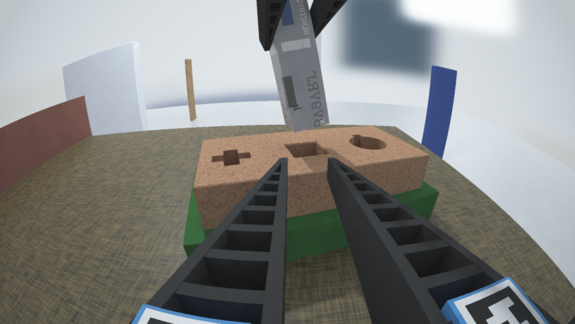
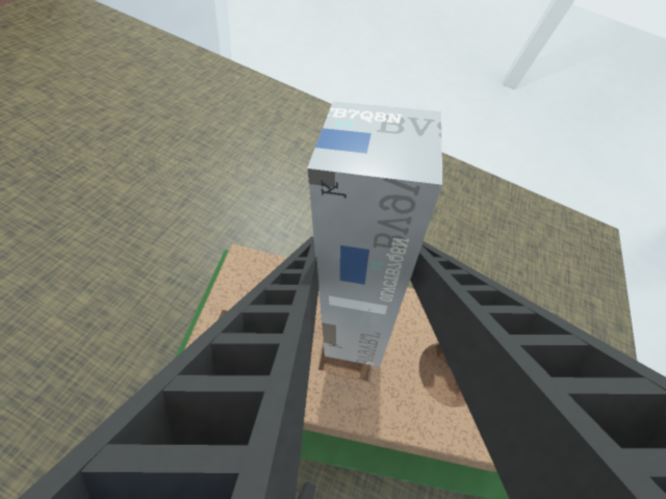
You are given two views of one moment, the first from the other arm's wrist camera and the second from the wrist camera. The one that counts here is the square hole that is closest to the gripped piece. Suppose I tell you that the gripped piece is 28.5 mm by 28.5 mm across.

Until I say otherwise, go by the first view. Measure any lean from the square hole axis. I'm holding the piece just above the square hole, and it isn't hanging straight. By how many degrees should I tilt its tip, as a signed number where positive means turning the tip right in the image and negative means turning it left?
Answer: -11°
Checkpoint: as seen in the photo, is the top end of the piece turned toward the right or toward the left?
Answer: left
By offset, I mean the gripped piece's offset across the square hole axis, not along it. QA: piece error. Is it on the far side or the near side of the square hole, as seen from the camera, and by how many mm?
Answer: Far side, 1.9 mm
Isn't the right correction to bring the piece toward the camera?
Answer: Yes
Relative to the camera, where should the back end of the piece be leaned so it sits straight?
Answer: Away from the camera
